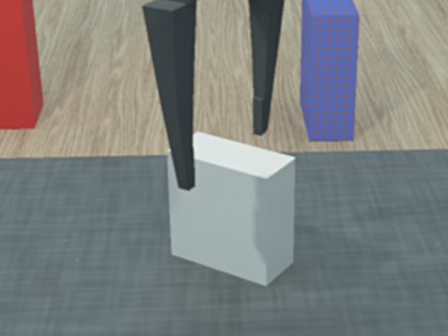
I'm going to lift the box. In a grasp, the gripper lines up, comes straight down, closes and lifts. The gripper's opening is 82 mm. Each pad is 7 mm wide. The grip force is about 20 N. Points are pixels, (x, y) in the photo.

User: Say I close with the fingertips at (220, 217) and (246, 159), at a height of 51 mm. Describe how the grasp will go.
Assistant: It's held firmly, and lifts cleanly.
